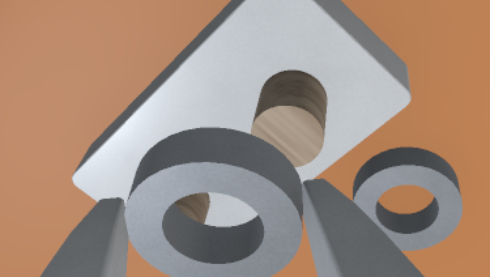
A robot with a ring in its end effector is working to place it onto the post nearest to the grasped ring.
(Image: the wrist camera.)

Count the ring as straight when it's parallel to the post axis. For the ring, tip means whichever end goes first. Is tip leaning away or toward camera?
toward

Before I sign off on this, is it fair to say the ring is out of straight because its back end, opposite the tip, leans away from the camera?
Yes

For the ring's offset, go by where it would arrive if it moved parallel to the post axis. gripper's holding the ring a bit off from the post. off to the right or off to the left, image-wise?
to the left

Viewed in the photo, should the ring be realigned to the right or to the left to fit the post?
Right

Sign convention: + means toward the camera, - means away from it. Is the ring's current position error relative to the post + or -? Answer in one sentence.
The error is +.

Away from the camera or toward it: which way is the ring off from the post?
toward

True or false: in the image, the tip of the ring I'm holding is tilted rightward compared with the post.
False
